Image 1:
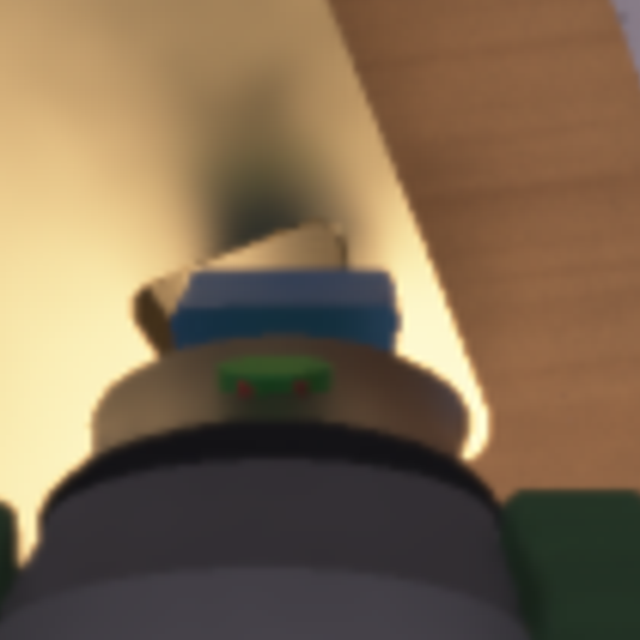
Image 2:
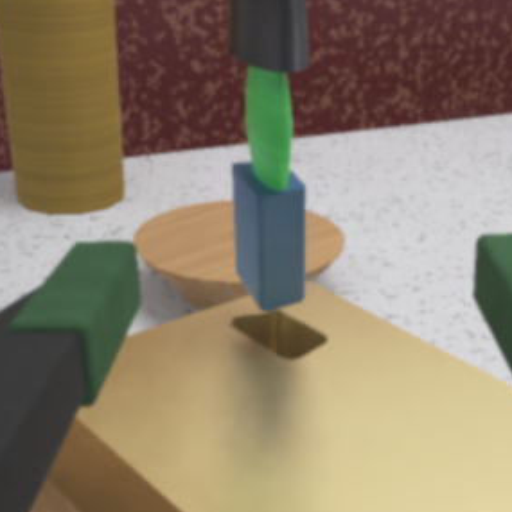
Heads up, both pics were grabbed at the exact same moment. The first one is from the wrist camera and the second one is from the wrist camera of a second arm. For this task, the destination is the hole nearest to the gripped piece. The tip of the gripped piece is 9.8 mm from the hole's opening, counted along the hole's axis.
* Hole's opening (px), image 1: [252, 314]
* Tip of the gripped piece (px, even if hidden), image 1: [291, 321]
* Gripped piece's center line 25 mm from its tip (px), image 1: [287, 360]
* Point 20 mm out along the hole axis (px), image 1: [252, 350]
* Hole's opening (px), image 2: [280, 331]
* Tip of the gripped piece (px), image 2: [270, 288]
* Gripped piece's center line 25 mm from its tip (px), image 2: [269, 191]
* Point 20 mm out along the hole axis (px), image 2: [281, 255]
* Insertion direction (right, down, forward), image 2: [-0.02, 0.87, 0.49]
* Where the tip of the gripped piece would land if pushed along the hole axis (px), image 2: [270, 324]
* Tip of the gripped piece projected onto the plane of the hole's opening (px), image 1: [290, 304]
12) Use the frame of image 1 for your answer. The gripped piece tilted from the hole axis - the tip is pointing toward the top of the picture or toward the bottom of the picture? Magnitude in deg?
2° down
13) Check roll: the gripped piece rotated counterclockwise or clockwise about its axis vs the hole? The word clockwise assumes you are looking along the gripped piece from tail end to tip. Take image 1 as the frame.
Clockwise
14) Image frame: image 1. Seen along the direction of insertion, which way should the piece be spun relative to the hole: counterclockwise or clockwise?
It should be spun counterclockwise.
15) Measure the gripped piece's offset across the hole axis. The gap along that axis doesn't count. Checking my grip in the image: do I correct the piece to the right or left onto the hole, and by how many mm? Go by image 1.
Left, 4.2 mm
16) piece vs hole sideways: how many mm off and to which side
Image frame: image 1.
4.2 mm, right
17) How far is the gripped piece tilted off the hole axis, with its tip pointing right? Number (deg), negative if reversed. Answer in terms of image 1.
2
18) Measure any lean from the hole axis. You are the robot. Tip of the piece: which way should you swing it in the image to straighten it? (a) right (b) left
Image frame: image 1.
b
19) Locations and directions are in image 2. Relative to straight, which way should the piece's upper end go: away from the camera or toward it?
Its upper end should go away from the camera.
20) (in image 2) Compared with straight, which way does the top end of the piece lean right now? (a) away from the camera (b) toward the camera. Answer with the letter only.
b
